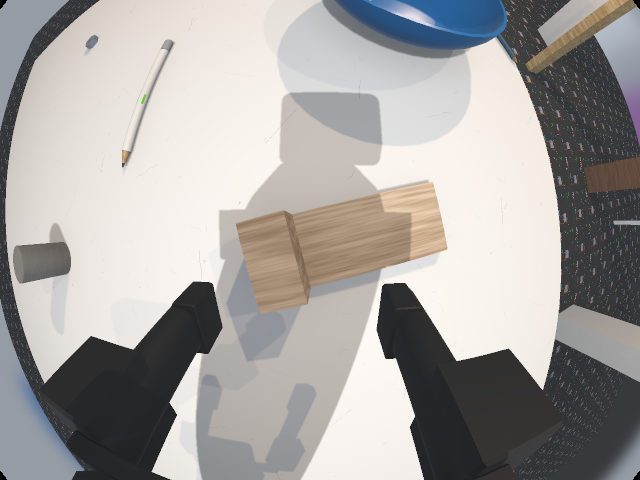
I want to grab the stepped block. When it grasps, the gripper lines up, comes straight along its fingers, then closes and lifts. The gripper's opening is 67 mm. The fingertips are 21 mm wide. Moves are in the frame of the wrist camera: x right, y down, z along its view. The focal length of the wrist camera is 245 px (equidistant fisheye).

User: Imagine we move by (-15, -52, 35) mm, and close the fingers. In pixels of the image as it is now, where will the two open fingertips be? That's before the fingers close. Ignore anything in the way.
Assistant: (218, 198) and (337, 195)

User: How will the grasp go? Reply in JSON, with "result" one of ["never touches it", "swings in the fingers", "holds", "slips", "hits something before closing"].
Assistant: {"result": "slips"}
